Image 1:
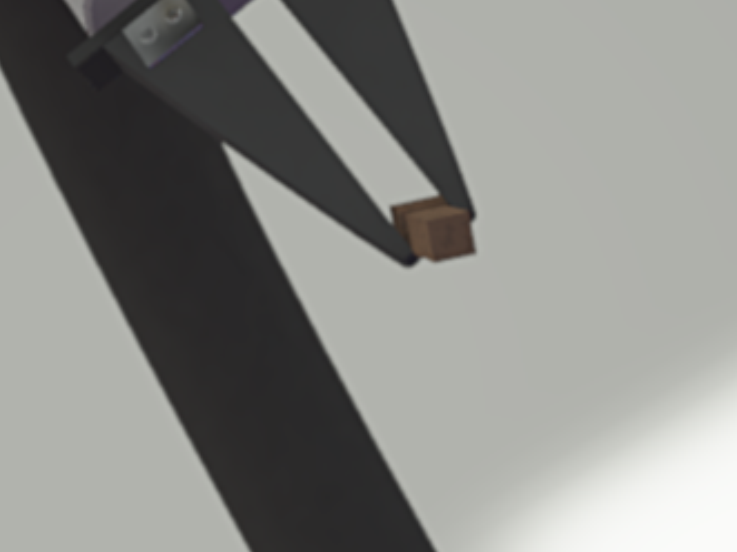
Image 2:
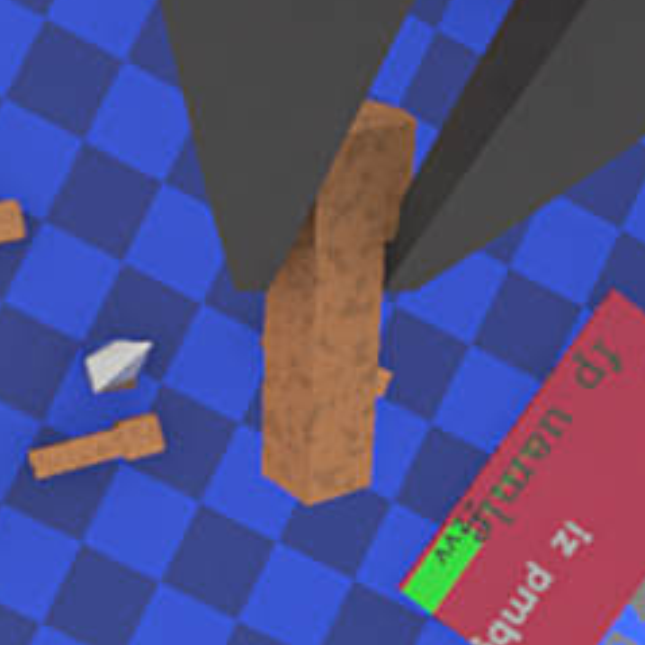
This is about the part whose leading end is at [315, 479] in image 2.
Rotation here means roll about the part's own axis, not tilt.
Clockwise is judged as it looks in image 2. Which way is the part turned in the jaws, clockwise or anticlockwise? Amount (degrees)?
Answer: anticlockwise, 26°

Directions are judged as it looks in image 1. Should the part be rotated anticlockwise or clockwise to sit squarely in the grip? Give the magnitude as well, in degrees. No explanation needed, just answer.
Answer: anticlockwise, 26°

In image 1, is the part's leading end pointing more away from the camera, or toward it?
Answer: toward
